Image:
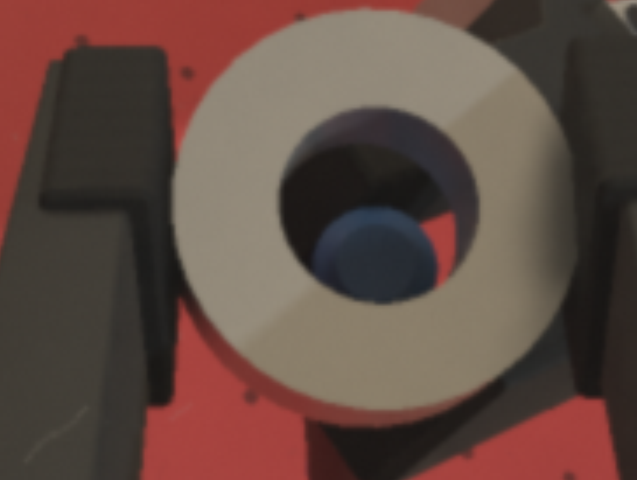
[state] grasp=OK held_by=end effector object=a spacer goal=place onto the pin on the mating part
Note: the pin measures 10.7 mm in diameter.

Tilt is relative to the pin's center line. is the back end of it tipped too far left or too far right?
right
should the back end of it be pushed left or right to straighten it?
left
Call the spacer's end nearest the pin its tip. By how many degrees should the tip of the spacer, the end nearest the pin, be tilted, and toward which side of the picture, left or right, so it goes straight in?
6.4° to the right
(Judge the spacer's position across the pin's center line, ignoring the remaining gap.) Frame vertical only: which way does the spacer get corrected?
Toward the bottom
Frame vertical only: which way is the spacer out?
Toward the top
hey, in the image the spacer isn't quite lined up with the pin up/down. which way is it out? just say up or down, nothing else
up
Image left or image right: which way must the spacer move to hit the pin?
Image right
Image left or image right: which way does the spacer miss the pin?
Image left
